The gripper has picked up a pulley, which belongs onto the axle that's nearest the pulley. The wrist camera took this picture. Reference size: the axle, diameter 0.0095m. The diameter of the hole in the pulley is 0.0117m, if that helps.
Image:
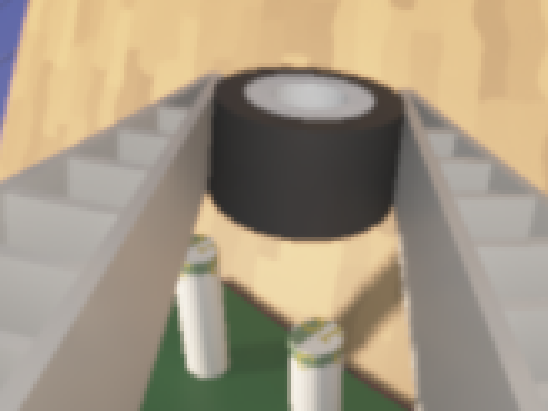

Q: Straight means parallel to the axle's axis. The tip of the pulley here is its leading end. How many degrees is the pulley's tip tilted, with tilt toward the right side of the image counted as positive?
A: -5°
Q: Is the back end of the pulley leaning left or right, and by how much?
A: Right, 5°
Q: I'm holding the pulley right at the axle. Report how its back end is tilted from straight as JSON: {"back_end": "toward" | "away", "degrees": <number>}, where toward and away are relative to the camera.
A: {"back_end": "away", "degrees": 10}
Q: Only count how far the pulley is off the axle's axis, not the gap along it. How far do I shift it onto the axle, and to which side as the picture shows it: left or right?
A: 3 mm to the right
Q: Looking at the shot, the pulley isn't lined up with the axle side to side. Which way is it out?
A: Left
